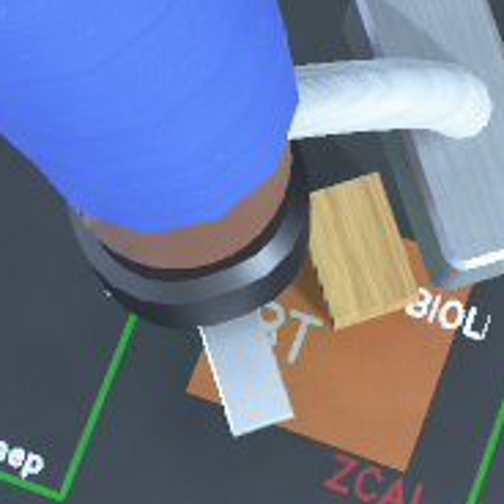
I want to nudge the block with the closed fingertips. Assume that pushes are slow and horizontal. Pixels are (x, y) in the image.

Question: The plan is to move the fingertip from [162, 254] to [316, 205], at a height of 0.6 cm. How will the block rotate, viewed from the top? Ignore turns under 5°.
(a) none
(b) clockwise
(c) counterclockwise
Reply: b
